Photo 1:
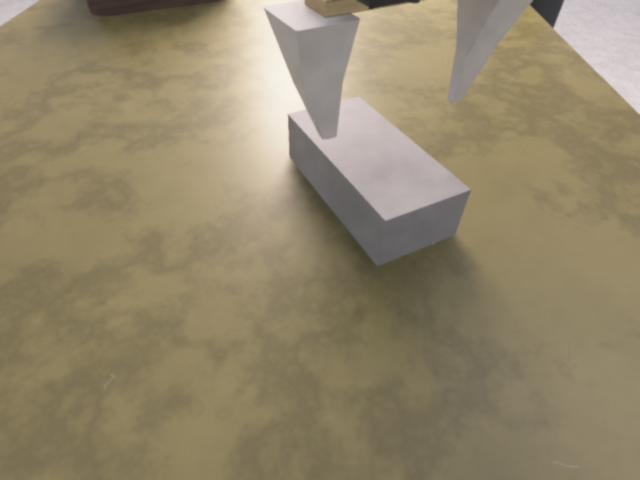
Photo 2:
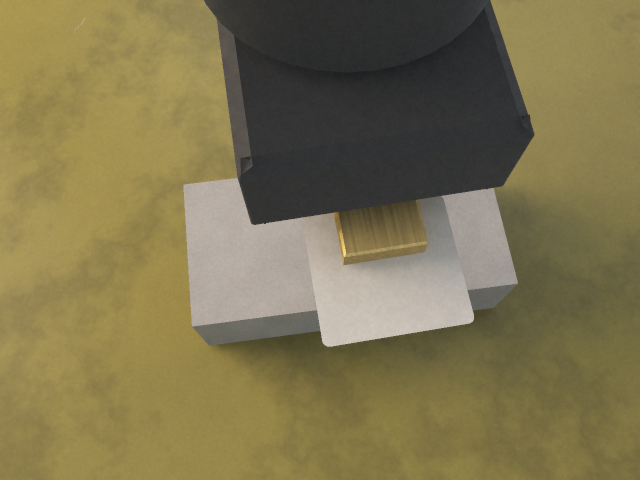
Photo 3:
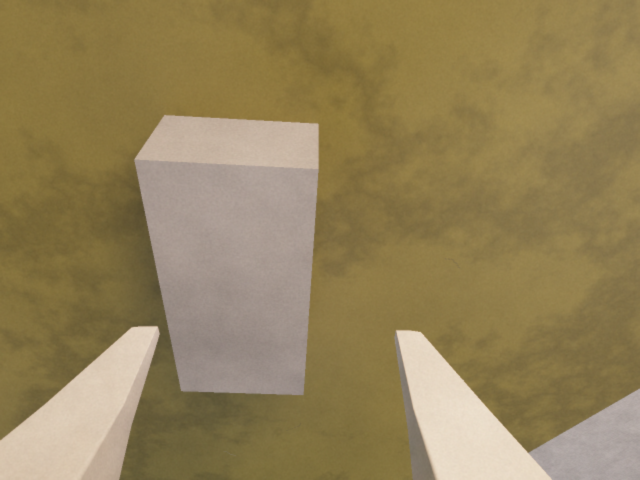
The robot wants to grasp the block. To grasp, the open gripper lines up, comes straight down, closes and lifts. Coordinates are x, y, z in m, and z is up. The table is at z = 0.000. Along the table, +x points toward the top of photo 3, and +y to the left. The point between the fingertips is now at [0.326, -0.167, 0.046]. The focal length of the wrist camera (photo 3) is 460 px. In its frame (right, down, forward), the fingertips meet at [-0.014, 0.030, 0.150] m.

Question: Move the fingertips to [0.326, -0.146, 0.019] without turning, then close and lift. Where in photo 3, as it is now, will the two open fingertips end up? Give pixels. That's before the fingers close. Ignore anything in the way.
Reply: [121, 273] and [329, 277]

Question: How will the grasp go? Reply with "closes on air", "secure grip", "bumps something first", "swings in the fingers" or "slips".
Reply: secure grip
